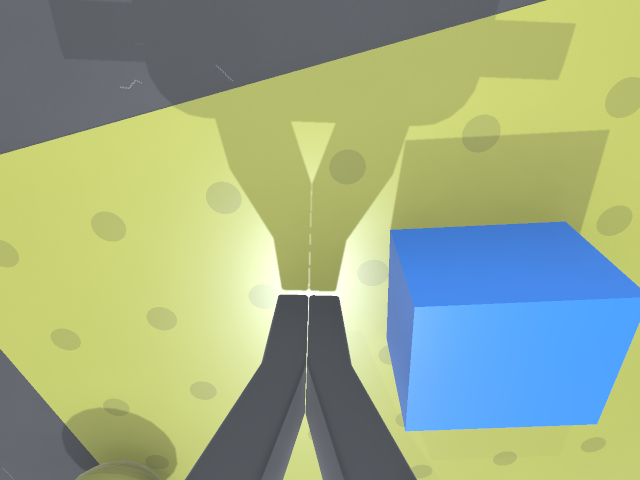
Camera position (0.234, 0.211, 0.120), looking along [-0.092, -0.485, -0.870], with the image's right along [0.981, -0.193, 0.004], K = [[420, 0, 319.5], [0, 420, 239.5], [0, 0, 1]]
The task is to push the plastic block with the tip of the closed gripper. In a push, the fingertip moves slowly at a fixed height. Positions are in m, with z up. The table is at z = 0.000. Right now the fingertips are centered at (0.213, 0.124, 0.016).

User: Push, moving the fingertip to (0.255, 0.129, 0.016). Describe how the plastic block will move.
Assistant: It slides, and turns clockwise by about 10° (seen from above).

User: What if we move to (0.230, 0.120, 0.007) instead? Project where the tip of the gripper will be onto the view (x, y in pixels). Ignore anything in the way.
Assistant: (359, 306)

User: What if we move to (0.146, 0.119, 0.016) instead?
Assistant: (117, 362)

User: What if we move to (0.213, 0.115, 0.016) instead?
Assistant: (313, 341)

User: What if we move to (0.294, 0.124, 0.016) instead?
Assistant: (570, 280)
